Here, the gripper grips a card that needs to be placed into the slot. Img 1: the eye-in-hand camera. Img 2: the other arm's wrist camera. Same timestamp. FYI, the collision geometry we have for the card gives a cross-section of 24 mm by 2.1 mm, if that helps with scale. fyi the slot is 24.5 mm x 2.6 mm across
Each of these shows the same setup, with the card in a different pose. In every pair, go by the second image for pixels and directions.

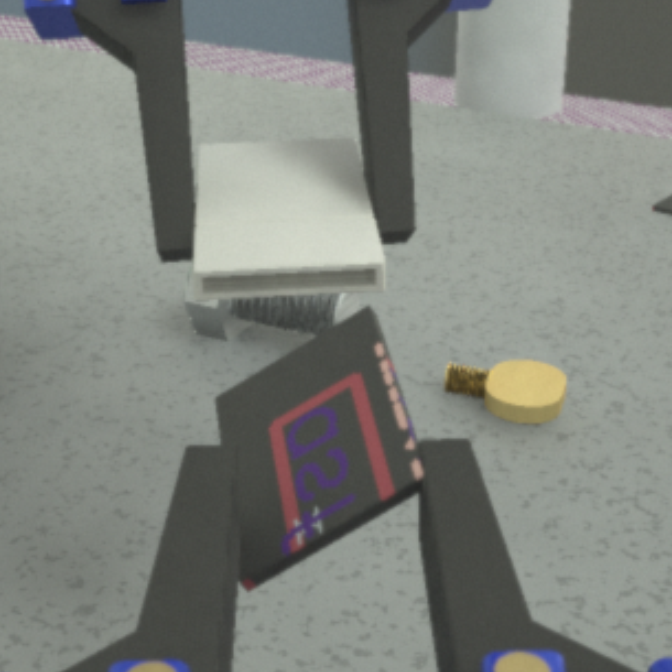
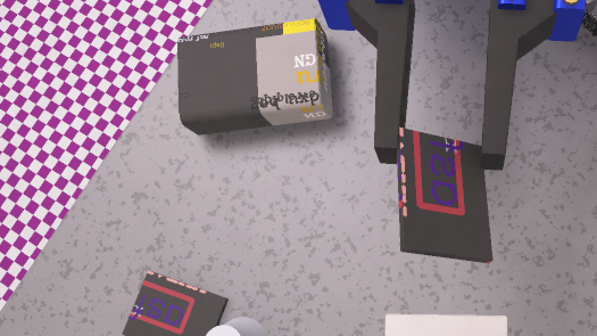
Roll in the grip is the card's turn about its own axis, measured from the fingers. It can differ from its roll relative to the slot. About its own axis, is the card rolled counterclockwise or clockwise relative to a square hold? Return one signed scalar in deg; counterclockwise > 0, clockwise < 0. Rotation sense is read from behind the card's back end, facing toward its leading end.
30
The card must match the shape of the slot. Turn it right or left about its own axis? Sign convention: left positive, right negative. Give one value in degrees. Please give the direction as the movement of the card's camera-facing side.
31
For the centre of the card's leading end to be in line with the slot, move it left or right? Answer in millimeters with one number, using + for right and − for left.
0
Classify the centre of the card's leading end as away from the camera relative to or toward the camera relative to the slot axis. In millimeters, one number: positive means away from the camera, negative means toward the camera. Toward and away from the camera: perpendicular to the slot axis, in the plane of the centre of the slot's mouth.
3
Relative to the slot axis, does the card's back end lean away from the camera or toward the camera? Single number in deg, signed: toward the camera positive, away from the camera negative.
-6

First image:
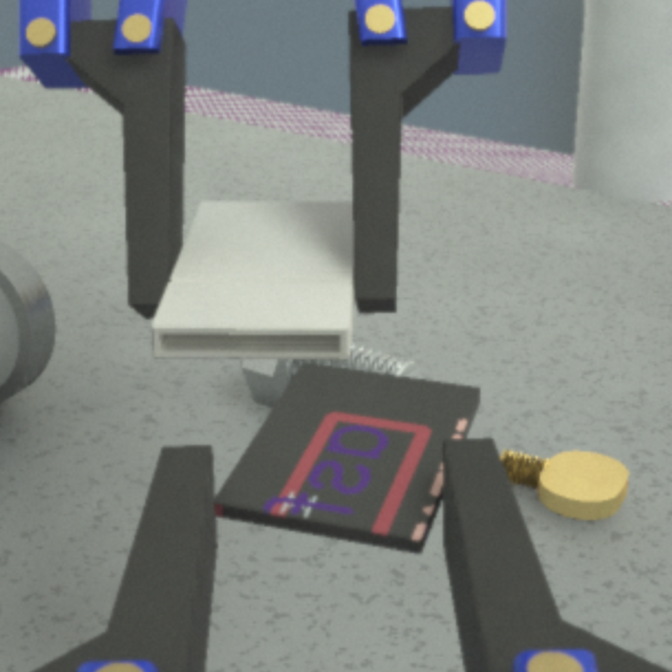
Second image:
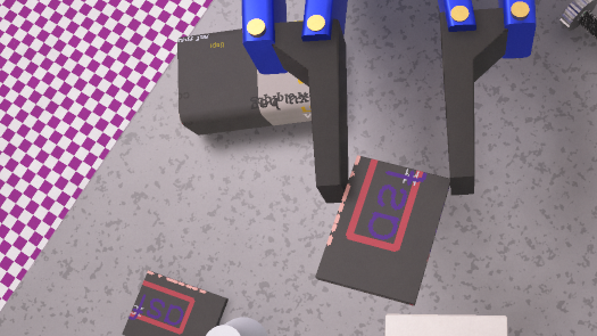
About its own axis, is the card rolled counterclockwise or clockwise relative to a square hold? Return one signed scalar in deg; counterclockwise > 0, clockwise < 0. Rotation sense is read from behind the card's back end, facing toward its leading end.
0
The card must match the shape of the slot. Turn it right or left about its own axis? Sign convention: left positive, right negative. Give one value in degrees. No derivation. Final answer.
0
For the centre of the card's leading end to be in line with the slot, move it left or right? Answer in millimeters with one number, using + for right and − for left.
19
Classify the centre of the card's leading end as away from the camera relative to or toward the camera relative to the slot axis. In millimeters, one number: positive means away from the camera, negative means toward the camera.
4
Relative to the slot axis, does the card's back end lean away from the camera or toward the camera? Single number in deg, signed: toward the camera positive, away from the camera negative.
0
